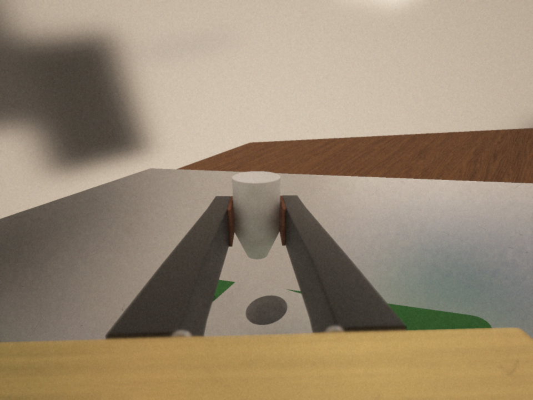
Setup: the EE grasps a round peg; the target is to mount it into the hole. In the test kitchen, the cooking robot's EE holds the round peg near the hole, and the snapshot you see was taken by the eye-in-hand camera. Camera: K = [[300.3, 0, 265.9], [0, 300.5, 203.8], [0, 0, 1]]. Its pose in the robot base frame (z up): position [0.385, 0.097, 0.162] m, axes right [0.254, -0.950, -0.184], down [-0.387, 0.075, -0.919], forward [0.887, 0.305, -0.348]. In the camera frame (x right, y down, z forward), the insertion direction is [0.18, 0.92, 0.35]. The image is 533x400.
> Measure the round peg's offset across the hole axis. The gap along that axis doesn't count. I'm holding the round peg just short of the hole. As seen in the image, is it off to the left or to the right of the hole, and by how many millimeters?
To the right, 2.3 mm

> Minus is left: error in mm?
2.3 mm

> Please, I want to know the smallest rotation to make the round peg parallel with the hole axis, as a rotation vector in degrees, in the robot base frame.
[-10, -4, 0]

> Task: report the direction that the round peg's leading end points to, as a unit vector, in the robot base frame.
[-0.07, 0.17, -0.98]

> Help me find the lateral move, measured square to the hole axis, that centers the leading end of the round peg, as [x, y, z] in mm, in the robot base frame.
[-1.8, 1.7, 0.0]

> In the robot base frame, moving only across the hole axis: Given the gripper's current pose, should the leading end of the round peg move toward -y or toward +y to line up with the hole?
+y
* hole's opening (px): x=266, y=309
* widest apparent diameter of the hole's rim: 42 px
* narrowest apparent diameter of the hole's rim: 28 px
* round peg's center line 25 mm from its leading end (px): x=256, y=217
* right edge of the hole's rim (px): x=286, y=304
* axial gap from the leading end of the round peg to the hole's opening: 4.22 cm
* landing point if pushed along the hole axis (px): x=269, y=307
